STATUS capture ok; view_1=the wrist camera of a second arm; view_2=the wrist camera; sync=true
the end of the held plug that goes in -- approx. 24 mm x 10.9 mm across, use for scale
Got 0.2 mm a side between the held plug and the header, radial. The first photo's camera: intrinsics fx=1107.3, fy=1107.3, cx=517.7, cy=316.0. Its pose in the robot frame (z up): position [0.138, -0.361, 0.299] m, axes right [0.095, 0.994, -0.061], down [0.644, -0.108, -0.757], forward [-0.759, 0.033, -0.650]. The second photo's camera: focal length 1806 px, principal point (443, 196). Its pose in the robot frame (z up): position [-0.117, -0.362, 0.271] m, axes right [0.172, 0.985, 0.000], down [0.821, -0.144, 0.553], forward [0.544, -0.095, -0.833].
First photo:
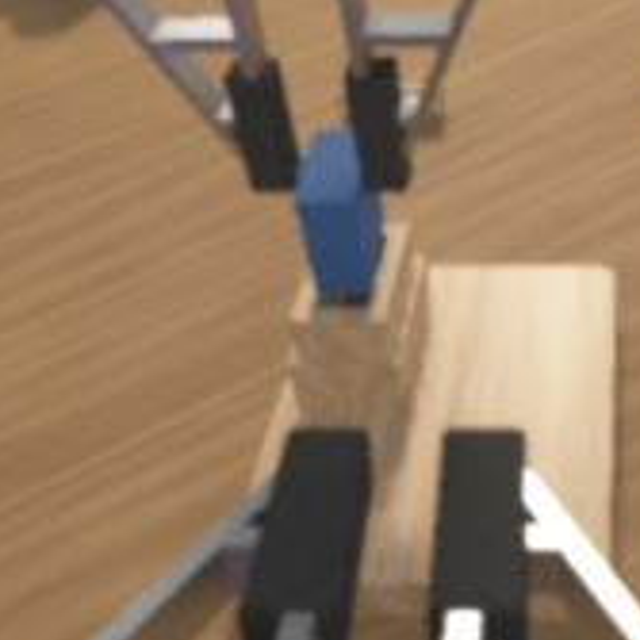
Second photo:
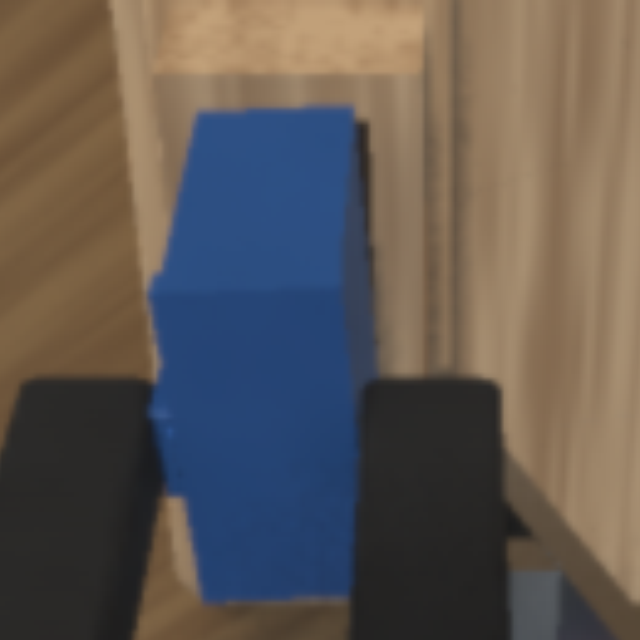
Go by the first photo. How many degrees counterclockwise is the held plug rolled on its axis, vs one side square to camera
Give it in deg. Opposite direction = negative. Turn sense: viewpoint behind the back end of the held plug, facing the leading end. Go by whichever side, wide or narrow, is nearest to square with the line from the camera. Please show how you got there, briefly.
Across its leading end, its midline runs from (325, 258) to (378, 256)
Square to the camera, that would run from (325, 262) to (378, 252)
So it's rolled about 15° clockwise
So: -15
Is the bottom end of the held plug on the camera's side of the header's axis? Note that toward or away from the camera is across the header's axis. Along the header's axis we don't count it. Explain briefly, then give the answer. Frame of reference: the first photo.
The first photo: leading end at (352, 257), header at (352, 269)
The second photo: leading end at (292, 247), header at (297, 261)
Let g be the gap along the axis, d the offset away from the first photo's camera, and s the offset to the right in the first photo
s ≈ 0.5 mm
In the first photo it looks 2.5 mm out along the axis: 0.8 g + 0.6 d = 2.5
In the second photo it looks -0.9 mm out along the axis: 0.59 g - 0.73 d - 0.35 s = -0.9
Solving: g = 1.5 mm, d = 2.2 mm
So: no
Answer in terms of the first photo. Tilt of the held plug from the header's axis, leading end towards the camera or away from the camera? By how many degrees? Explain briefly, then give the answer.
Leading end at (352, 257)
20 mm back along its center line: (335, 174)
If it were straight, that would be at (335, 174)
The difference has a component of 0.0 px away from the camera
At about 2.81 px/mm, that's 0.0 / 2.81 = 0.0 mm
Its back end leans asin(0.0 / 20) = 0° that way
So: 0°
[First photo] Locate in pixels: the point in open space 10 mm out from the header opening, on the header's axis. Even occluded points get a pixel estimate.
(343, 229)
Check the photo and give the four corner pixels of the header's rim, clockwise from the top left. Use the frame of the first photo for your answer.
(336, 233), (389, 233), (368, 308), (311, 308)
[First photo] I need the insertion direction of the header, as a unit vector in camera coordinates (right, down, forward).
[0.06, 0.76, 0.65]
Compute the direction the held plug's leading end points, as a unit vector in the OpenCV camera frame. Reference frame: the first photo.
[0.06, 0.76, 0.65]
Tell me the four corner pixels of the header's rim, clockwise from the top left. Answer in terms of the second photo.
(209, 120), (369, 120), (376, 389), (231, 389)
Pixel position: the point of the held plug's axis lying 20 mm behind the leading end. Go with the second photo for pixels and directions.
(270, 429)
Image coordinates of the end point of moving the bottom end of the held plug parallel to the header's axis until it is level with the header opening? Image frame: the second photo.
(293, 236)
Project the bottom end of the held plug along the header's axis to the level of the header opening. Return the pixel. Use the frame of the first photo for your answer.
(353, 262)
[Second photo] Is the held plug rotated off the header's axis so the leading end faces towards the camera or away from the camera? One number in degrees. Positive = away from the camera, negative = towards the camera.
0
